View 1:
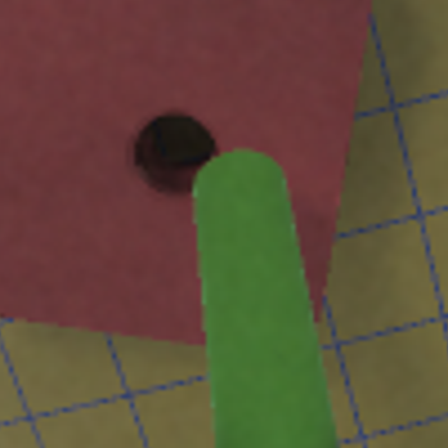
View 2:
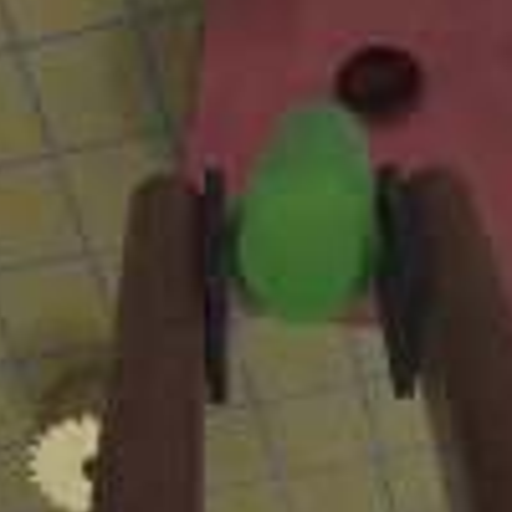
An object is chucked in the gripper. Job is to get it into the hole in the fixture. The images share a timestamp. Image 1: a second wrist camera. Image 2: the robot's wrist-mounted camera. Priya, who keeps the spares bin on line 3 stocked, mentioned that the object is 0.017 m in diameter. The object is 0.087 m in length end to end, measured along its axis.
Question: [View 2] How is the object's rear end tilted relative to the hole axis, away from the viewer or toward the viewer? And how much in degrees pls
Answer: 21° toward
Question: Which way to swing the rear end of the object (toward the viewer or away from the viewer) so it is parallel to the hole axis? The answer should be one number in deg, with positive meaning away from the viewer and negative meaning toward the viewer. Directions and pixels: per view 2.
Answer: 21
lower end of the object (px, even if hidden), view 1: (239, 182)
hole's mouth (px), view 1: (174, 156)
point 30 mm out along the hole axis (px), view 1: (160, 196)
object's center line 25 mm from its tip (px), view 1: (251, 270)
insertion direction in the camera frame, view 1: [0.00, -0.29, 0.96]
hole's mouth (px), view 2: (380, 90)
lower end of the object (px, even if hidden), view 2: (317, 147)
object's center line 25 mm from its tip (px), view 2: (313, 167)
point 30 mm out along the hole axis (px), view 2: (401, 165)
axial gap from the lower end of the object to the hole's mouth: 23 mm
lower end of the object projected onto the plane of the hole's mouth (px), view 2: (308, 92)
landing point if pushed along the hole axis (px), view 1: (242, 154)
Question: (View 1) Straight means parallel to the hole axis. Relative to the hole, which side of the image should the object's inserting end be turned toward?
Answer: Right
